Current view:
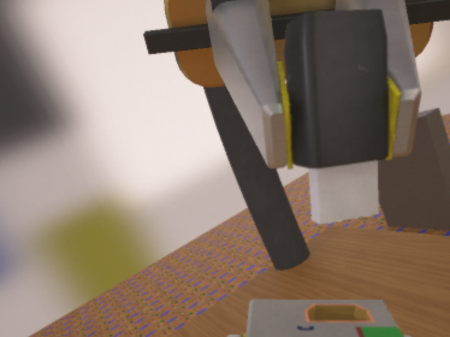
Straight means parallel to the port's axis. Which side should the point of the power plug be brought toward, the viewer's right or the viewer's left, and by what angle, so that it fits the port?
The viewer's left, 5°

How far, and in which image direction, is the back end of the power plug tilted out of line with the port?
5° to the left

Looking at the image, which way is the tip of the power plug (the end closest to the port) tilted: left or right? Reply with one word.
right
